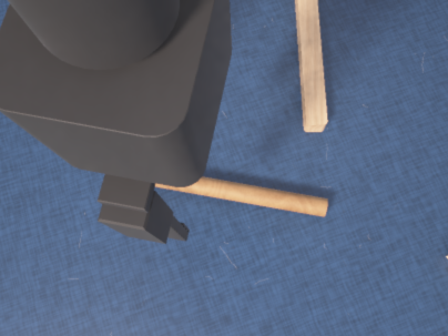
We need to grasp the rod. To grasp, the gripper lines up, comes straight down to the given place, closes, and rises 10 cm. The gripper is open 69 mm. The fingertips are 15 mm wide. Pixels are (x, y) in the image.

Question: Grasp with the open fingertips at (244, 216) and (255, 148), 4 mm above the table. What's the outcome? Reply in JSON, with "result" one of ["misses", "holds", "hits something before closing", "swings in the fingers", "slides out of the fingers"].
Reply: {"result": "holds"}
